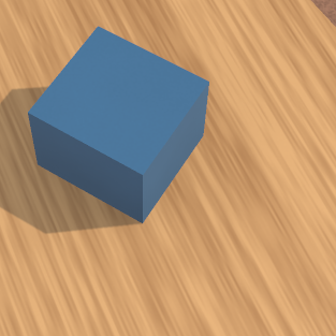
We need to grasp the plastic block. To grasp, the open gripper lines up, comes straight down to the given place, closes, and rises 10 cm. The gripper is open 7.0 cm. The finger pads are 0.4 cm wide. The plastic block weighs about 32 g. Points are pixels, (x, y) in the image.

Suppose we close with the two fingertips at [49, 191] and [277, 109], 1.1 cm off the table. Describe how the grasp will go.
It slips out as the fingers close.
